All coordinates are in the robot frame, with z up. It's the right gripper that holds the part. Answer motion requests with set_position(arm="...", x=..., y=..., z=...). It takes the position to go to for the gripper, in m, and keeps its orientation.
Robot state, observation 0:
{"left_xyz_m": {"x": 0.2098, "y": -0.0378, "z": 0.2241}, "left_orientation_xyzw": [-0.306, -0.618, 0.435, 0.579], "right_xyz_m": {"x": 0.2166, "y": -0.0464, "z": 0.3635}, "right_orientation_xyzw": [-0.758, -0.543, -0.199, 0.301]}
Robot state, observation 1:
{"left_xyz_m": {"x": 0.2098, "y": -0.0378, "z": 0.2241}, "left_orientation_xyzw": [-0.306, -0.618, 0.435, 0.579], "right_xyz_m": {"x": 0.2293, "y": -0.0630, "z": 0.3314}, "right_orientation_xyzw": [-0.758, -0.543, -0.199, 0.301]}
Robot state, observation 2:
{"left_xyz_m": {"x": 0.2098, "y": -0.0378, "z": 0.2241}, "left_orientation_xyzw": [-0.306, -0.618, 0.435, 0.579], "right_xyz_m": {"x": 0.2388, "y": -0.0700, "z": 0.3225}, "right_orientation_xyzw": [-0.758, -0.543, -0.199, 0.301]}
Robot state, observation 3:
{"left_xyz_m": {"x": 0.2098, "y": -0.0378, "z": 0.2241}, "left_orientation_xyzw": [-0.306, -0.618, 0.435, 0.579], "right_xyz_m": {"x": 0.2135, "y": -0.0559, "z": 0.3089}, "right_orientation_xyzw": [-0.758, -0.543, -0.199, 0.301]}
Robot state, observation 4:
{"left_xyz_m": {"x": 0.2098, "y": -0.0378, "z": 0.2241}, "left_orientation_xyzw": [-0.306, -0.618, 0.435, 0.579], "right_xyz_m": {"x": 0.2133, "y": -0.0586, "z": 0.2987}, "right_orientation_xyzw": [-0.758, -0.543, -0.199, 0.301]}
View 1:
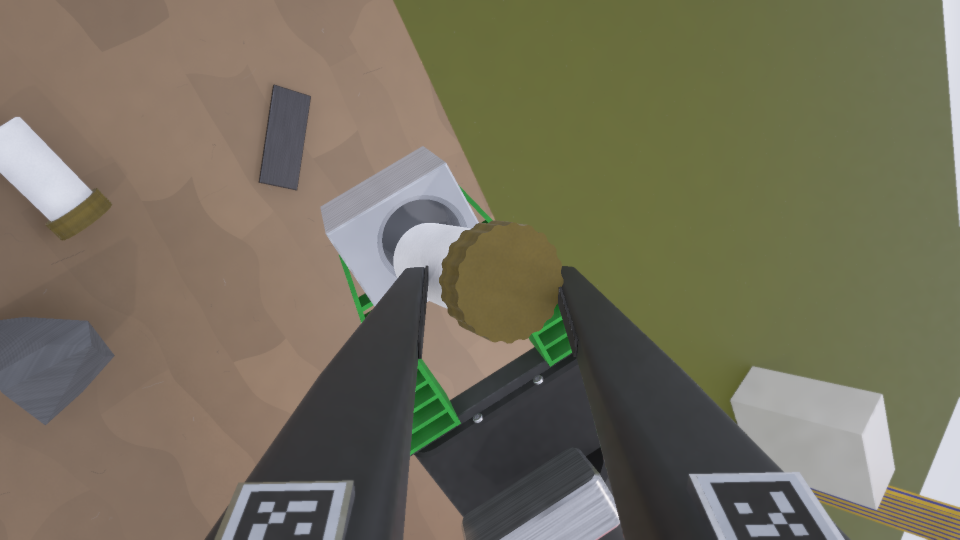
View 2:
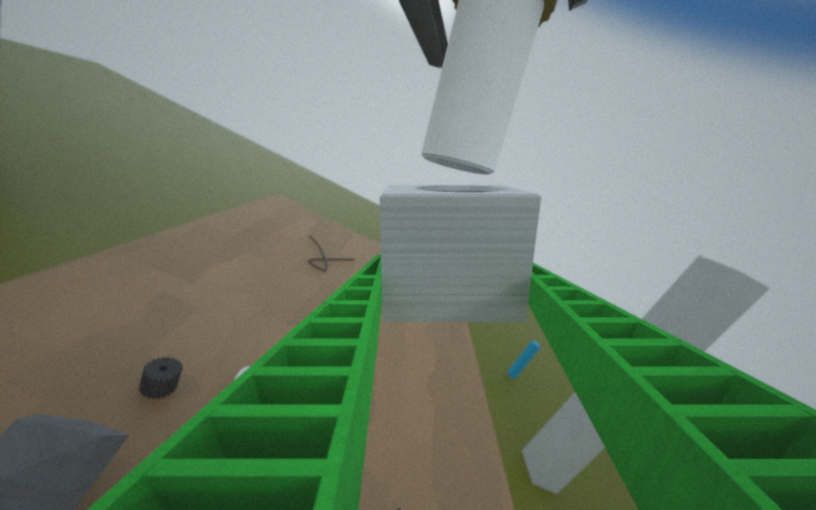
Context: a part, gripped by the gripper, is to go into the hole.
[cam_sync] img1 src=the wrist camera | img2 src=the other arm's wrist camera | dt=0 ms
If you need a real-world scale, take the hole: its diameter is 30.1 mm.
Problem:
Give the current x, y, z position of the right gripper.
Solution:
{"x": 0.2133, "y": -0.0586, "z": 0.2987}
